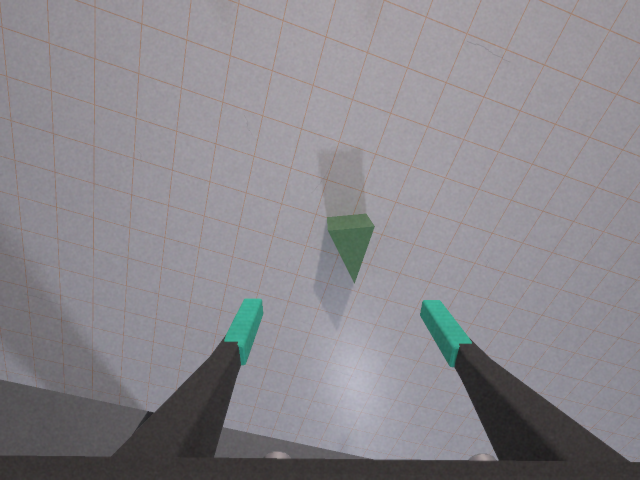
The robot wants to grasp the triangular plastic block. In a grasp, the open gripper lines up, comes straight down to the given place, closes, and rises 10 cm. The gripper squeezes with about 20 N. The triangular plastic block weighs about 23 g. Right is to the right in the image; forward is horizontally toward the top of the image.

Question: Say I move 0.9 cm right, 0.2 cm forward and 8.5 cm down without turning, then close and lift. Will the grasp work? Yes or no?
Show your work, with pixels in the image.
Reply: Open fingertips: (298, 240) and (393, 241)
Their height above the table: 1.6 cm
Way in: clear.
The fingers overlap it by 2.0 cm from their tips.
Width at the pads: 2.2 cm
Once gripped, the pads press on it about 20° from head-on.
Weight: about 23 g
Center of mass: (349, 239), 0.2 cm horizontally from the middle of where it's gripped
The pads can hold that.
Answer: Yes
